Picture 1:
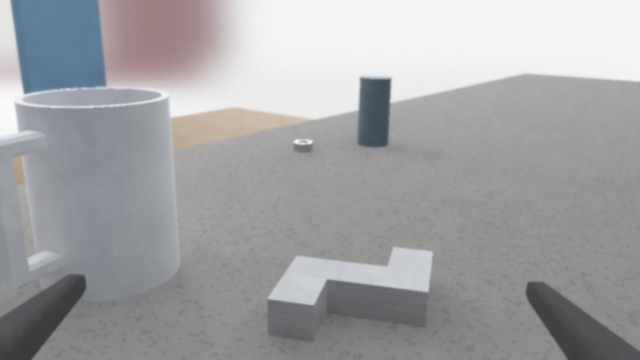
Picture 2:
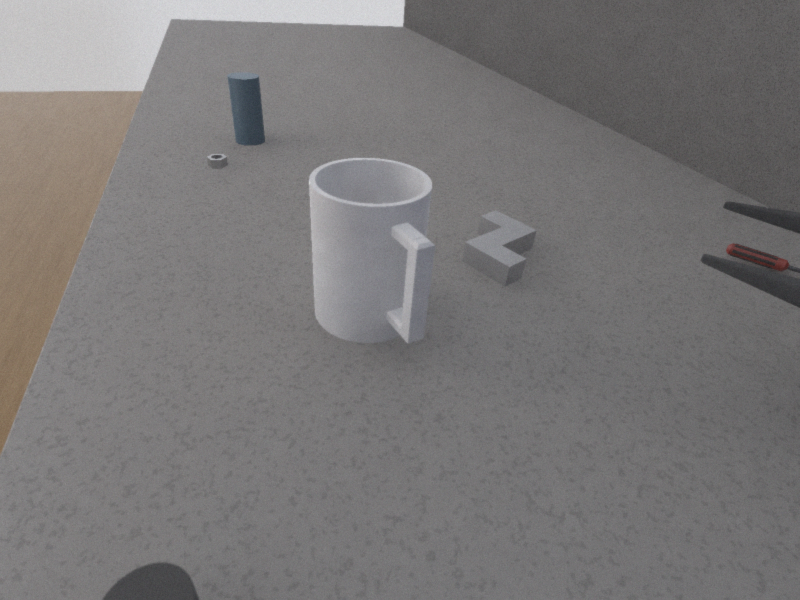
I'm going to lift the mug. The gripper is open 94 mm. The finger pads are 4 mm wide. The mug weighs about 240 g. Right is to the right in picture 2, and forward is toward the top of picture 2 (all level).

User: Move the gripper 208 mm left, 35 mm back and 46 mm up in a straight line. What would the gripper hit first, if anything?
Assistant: Nothing
